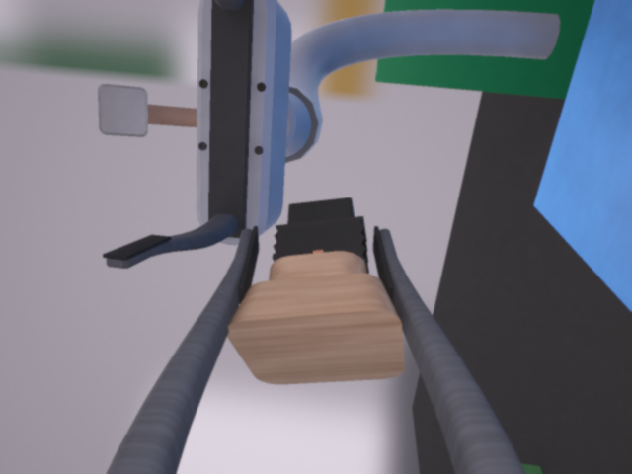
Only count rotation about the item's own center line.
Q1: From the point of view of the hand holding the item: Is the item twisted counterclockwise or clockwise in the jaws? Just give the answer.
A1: Counterclockwise
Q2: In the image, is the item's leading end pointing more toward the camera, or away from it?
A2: Away
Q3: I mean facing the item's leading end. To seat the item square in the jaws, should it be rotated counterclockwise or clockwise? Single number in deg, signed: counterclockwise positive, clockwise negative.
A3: 10
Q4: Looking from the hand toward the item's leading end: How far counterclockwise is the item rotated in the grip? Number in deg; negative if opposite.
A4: 10
